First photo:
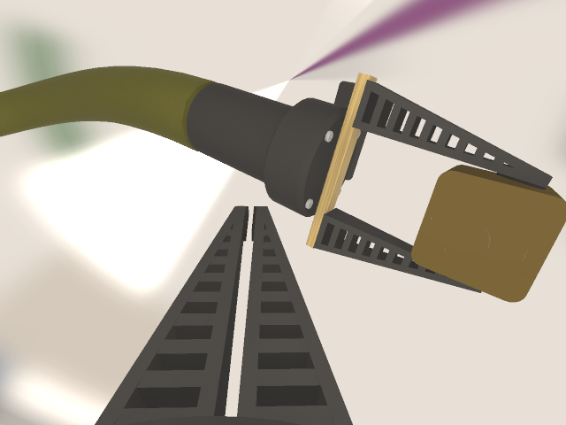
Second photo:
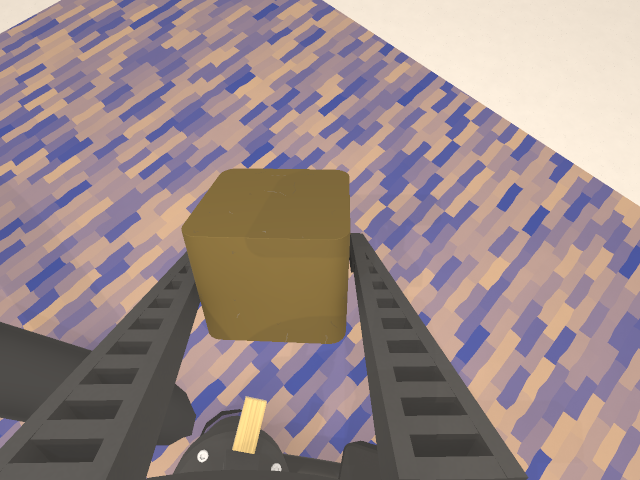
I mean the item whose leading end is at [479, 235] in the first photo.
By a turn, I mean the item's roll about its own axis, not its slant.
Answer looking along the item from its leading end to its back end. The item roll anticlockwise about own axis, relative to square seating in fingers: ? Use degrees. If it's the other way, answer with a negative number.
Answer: 5
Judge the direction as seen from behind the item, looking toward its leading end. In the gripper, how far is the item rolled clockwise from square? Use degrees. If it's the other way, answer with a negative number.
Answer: 5
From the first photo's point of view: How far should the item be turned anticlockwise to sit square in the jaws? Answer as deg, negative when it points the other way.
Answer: -5
